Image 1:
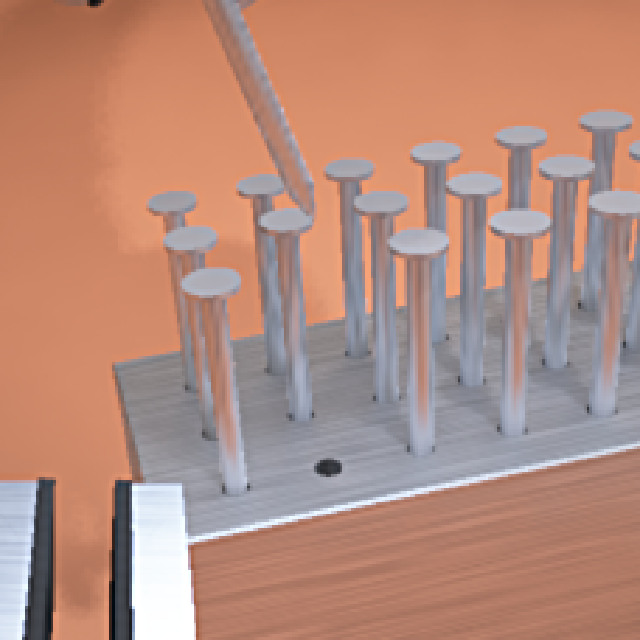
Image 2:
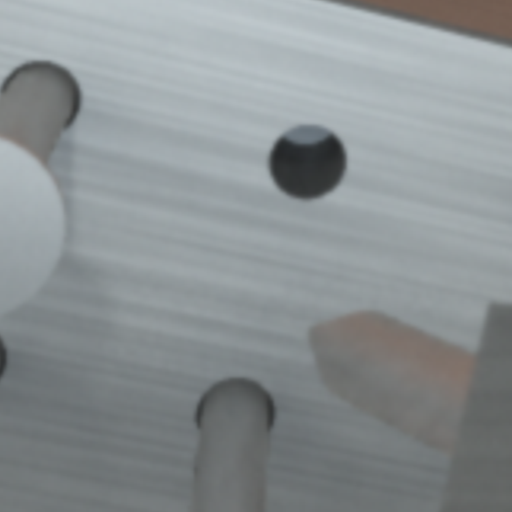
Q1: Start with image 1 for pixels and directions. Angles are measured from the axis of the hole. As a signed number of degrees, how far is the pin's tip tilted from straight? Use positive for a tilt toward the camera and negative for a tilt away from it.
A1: -12°

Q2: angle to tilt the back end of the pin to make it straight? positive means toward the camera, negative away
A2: -12°

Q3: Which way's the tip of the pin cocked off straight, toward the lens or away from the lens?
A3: Away

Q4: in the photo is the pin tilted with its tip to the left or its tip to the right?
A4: right

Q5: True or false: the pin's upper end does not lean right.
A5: true

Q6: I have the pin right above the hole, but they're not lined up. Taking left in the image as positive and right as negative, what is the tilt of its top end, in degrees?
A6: 16°
